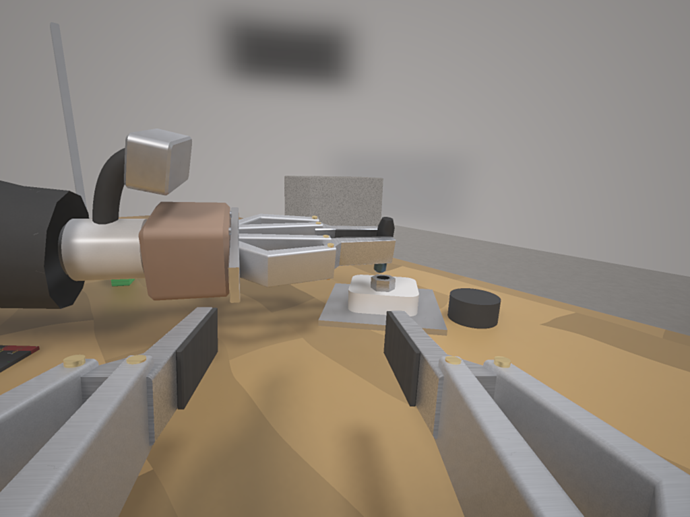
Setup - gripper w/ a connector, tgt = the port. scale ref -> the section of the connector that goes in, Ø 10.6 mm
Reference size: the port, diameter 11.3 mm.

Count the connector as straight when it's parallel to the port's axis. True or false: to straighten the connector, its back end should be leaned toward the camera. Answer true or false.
false
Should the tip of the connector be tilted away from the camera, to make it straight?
No
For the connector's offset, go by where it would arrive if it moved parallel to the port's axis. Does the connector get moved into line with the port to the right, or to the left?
right
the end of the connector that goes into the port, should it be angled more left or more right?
right
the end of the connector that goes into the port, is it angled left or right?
left
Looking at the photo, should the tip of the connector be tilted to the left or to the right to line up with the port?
To the right.
